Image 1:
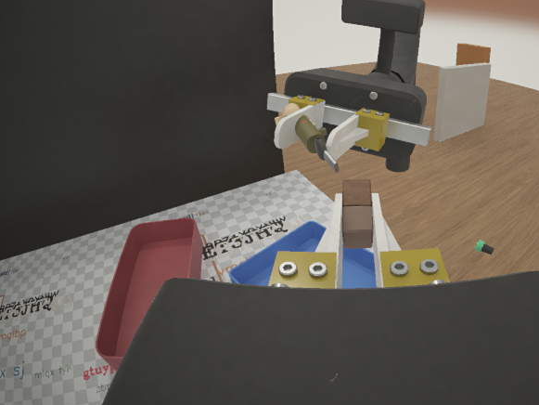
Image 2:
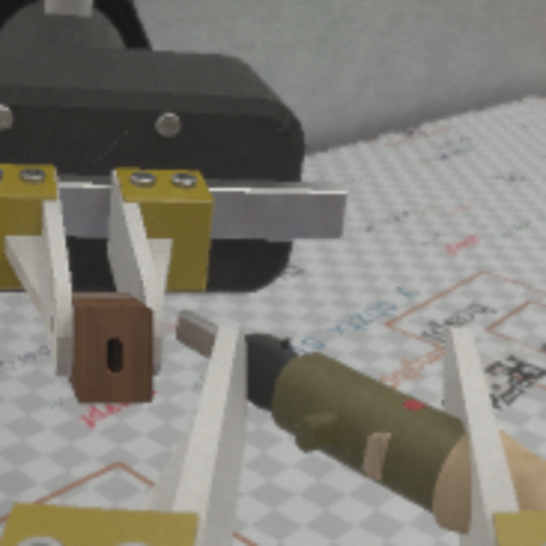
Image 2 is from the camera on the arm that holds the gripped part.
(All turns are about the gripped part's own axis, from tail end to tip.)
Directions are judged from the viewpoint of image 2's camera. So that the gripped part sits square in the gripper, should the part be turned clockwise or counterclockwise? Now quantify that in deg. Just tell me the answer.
counterclockwise, 13 degrees
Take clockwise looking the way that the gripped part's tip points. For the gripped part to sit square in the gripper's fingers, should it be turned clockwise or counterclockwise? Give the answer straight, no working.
counterclockwise
